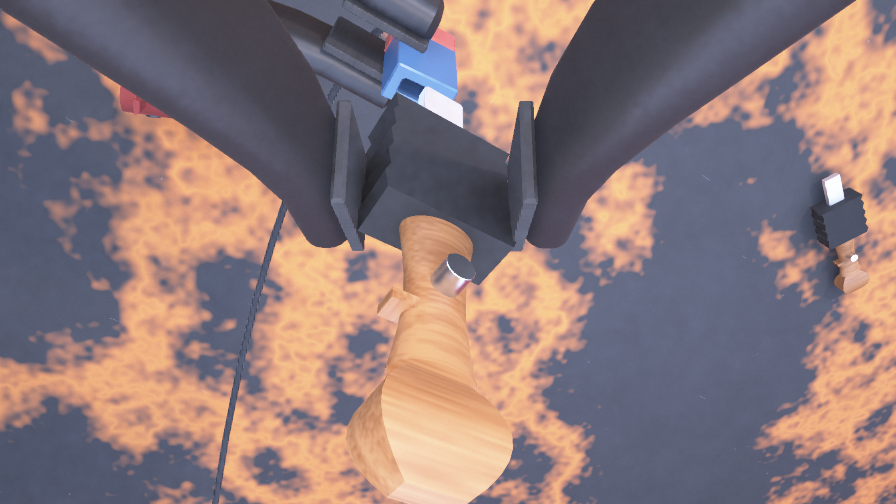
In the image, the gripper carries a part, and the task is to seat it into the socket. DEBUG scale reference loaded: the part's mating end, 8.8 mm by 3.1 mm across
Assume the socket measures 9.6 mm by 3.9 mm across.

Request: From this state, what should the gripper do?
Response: Swing the part's tail end 4° farther from the camera, pivoting on its leading end. Turn it 3° counterclockwise, as seen from its tail end. Shift the part 4.4 mm left and 6.1 mm farther from the camera. Then guide it straight in.

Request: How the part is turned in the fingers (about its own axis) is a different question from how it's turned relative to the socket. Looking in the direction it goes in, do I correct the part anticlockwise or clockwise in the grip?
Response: anticlockwise

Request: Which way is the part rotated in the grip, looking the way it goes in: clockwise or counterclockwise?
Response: clockwise

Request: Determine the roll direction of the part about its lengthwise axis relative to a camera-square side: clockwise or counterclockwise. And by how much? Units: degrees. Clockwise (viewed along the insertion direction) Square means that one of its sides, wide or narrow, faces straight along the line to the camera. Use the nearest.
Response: 30° clockwise
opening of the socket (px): [419, 94]
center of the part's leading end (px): [440, 101]
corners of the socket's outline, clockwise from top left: [403, 77], [442, 96], [434, 109], [396, 91]
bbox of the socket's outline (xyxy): [396, 77, 442, 109]
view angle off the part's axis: 29°
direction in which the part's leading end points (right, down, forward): [0.01, -0.67, 0.74]
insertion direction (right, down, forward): [-0.03, -0.72, 0.69]
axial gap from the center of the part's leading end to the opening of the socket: 12.4 mm
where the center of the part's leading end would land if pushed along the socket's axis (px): [439, 69]
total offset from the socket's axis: 7.5 mm
